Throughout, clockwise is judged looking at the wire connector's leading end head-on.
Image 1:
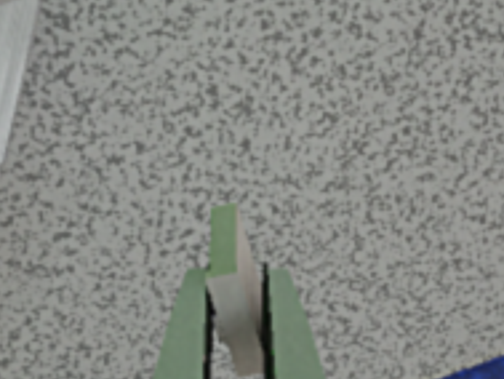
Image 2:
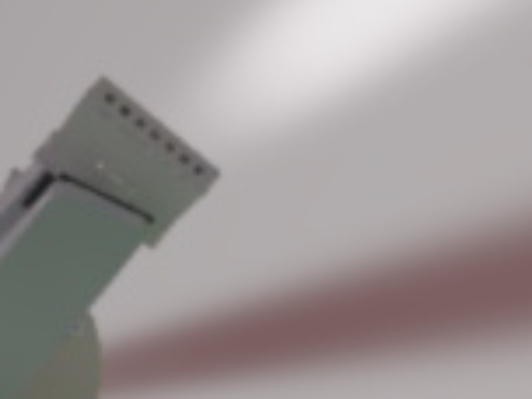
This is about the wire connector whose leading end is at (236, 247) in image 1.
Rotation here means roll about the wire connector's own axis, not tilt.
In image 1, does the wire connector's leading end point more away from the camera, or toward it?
Away

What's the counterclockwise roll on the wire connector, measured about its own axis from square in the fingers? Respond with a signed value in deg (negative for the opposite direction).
-14

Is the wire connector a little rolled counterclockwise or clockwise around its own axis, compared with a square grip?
Clockwise
